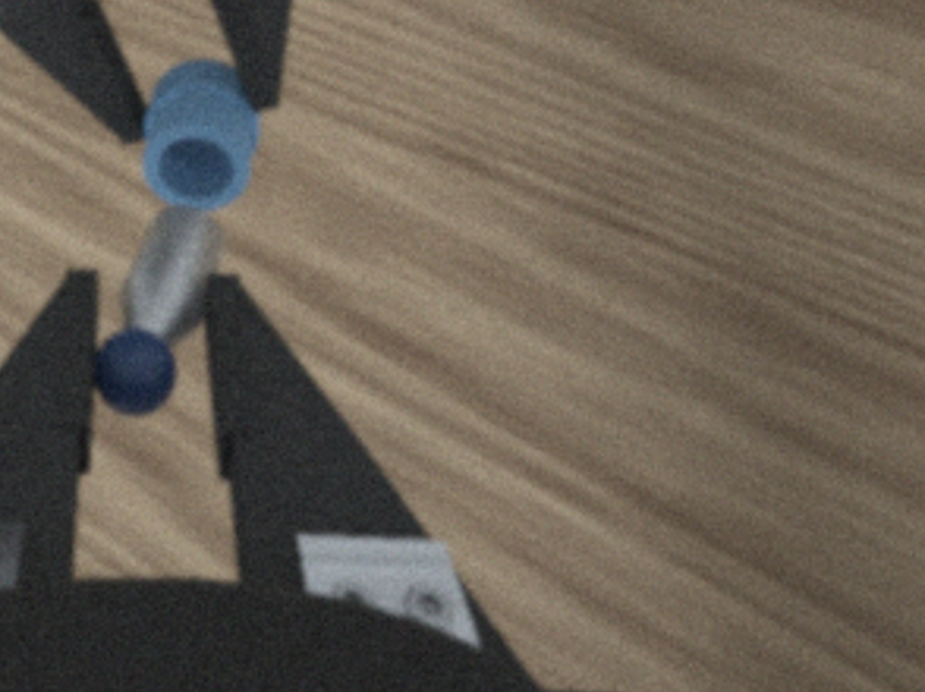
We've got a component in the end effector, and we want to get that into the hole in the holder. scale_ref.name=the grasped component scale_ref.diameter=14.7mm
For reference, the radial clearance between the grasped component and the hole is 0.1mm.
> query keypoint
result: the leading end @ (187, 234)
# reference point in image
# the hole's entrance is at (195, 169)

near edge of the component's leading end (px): (192, 206)
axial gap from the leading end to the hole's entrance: 1.09 cm
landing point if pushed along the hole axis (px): (193, 198)
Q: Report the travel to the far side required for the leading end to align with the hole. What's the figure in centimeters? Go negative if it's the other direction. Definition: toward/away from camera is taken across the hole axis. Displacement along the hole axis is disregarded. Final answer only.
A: -0.74
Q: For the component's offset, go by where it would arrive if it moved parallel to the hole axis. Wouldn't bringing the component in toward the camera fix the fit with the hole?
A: Yes
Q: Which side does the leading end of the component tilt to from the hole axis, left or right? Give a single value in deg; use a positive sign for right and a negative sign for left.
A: 8
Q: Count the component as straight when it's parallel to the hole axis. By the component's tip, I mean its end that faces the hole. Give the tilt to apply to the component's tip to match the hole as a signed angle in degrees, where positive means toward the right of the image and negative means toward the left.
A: -8°
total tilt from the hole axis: 8°
